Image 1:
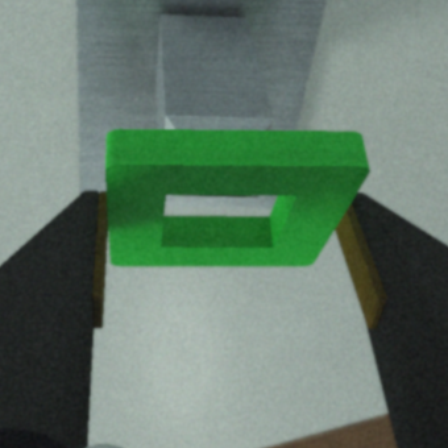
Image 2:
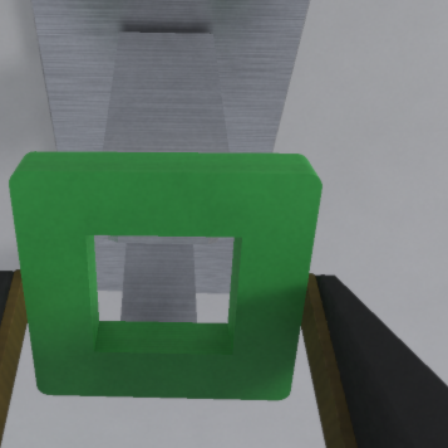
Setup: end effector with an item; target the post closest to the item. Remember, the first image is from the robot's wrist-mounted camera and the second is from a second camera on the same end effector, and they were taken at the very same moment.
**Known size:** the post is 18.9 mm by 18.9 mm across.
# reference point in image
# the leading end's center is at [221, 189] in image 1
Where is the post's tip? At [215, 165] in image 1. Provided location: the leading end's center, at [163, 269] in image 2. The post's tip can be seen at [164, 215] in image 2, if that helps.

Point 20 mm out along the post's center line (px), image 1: [227, 250]
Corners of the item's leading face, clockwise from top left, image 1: [106, 127], [365, 130], [307, 236], [111, 235]
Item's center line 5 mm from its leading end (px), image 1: [223, 217]
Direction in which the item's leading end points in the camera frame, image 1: [-0.01, -0.83, 0.56]
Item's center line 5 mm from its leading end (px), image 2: [163, 292]
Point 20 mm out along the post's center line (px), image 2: [163, 341]
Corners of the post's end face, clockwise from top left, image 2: [114, 181], [216, 183], [207, 244], [118, 242]
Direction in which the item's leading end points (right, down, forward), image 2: [0.03, -0.40, 0.92]
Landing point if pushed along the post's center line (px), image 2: [163, 223]
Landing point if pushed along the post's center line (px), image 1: [216, 157]
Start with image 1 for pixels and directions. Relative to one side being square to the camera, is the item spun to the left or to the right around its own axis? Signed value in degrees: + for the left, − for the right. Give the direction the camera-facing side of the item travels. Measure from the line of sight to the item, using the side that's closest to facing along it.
-9
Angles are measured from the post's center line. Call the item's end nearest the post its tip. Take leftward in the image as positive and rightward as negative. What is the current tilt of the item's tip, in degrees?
-3°
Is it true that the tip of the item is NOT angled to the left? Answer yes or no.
yes
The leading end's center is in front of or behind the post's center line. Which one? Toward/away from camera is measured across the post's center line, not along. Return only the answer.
In front
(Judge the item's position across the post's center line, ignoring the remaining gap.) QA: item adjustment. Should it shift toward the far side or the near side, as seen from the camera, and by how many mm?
Far side, 1.9 mm
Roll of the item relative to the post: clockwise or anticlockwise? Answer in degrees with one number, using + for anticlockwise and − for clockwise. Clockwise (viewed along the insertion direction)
+1
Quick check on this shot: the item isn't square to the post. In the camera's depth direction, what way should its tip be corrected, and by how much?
Away from the camera, 19°
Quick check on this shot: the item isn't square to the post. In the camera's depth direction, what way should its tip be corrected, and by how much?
Away from the camera, 19°
